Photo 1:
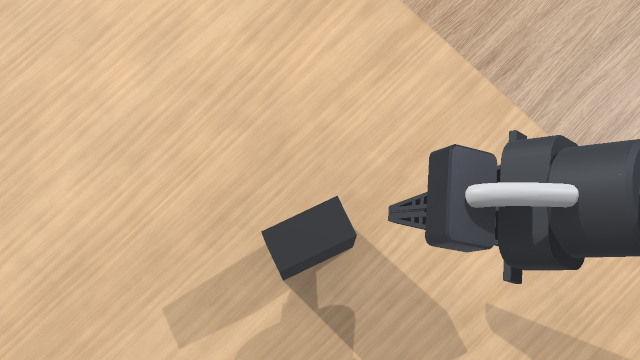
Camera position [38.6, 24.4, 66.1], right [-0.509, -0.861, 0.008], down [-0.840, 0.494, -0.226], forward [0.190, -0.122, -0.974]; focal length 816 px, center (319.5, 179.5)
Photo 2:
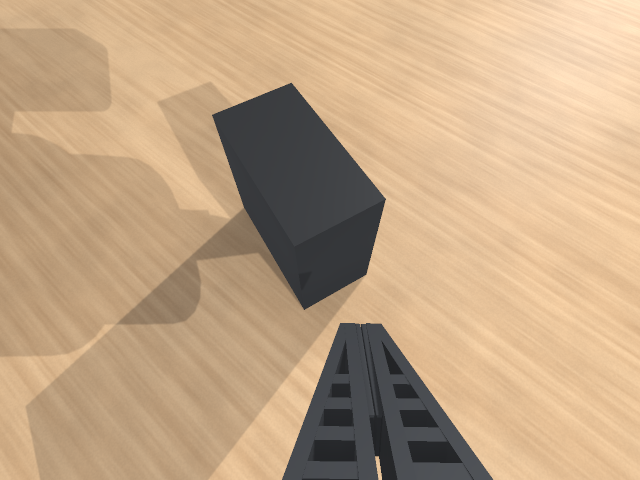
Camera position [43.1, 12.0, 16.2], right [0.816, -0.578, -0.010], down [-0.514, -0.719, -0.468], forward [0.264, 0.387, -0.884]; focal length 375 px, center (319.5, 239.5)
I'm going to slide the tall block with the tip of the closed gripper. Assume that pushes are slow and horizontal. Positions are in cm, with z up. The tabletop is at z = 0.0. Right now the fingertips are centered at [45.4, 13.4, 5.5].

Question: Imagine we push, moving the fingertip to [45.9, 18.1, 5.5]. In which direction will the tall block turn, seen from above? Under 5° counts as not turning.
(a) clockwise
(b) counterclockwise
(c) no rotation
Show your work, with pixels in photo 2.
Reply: The push goes from [359, 339] to [285, 215].
In photo 2, it goes mostly up.
The center of mass is at [298, 204]. Projected to the push's height, it's at [294, 167].
The push's line passes left of the center of mass.
Pushing up, left of the center of mass, turns it clockwise.
Answer: a

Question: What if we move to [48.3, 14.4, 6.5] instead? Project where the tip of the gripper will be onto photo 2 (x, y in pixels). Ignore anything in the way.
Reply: [422, 243]

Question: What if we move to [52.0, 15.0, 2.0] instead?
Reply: [453, 238]
